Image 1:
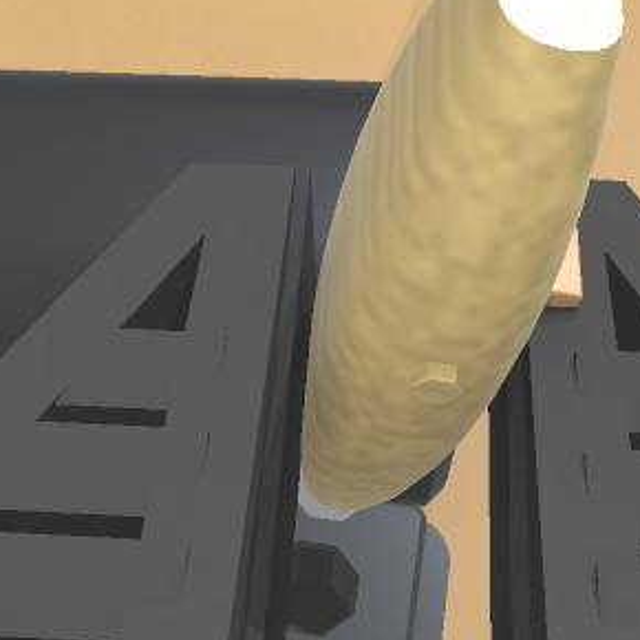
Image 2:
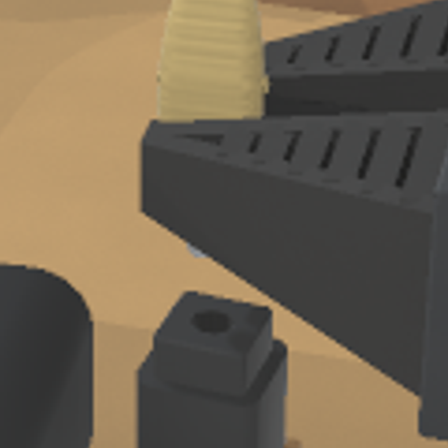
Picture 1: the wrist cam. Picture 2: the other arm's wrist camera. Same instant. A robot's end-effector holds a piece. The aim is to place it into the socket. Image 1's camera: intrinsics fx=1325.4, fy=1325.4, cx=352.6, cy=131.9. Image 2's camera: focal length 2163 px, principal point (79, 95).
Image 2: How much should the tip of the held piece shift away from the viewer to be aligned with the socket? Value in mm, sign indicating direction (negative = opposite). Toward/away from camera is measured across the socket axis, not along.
-0.6
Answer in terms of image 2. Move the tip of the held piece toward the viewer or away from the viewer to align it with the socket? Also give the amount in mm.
Toward, 0.6 mm
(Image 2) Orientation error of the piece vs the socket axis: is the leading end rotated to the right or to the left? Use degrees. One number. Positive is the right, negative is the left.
-1
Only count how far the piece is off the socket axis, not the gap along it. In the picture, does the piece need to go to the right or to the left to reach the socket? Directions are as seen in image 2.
It needs to go to the right.
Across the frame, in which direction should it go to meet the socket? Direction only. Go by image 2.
right
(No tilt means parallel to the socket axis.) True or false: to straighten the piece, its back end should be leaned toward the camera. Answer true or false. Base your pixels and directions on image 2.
true
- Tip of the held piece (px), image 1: (325, 488)
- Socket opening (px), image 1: (310, 587)
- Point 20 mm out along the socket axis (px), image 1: (328, 410)
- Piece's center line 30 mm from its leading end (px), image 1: (499, 101)
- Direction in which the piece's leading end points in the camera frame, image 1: [-0.21, 0.64, 0.74]
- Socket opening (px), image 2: (213, 321)
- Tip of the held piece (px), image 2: (203, 253)
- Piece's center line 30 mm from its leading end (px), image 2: (214, 13)
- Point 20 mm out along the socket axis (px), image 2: (216, 177)
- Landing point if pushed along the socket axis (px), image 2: (202, 318)
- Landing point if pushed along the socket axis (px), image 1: (317, 562)
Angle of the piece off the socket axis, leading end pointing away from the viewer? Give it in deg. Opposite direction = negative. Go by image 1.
-1
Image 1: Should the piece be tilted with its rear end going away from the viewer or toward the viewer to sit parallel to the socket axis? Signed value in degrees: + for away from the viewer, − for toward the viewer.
-1
